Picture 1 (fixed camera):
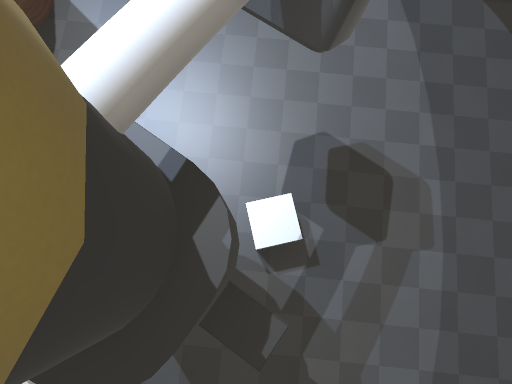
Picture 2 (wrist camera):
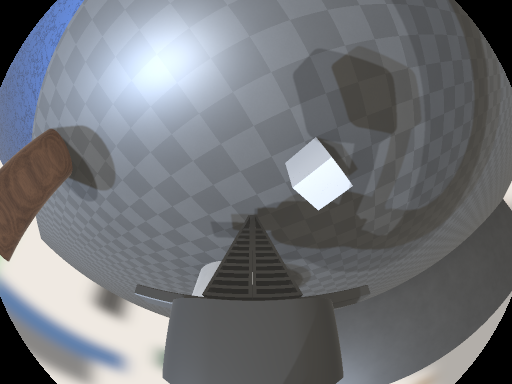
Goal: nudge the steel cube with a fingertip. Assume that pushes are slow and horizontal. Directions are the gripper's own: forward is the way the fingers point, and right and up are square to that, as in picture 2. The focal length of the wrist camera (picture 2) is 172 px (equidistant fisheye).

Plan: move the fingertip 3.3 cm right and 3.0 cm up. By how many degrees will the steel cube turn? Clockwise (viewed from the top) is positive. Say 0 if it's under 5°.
-27

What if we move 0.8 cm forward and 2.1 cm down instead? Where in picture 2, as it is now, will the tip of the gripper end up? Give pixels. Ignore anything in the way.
(252, 229)

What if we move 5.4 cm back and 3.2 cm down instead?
(252, 310)

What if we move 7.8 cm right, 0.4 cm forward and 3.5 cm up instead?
(370, 175)
